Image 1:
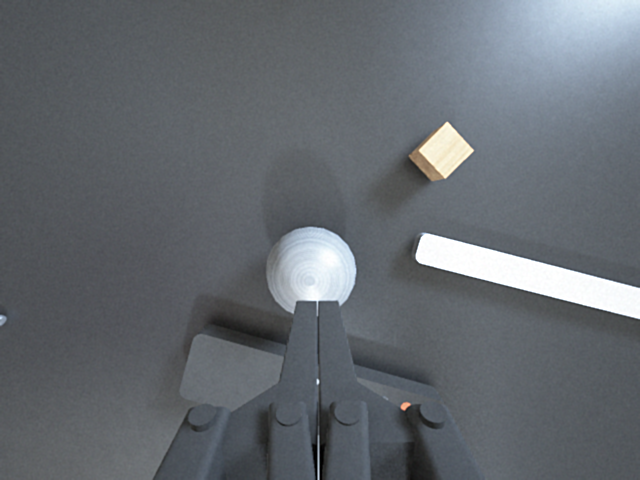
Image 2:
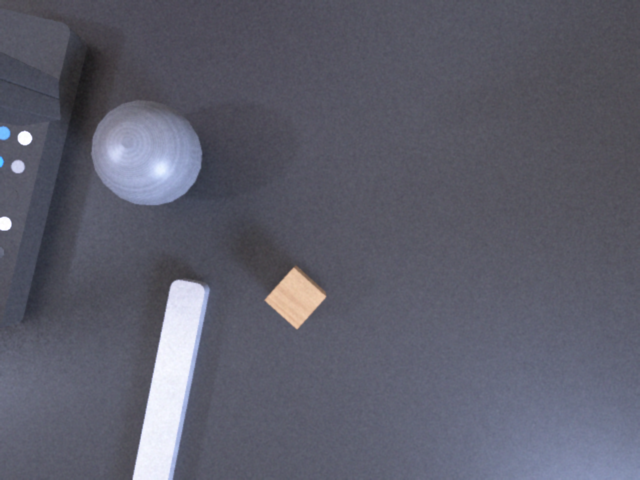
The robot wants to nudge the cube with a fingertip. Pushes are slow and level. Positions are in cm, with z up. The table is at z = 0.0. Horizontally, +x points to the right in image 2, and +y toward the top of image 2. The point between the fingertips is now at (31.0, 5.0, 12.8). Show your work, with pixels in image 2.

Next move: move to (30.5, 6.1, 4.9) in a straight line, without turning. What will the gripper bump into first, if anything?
Path of the gripper's tip: (38, 102) to (128, 130)
Height above the table: 12.8 cm to 4.9 cm
After 7.5 cm, a finger hits the ball at (110, 143).
Answer: The ball
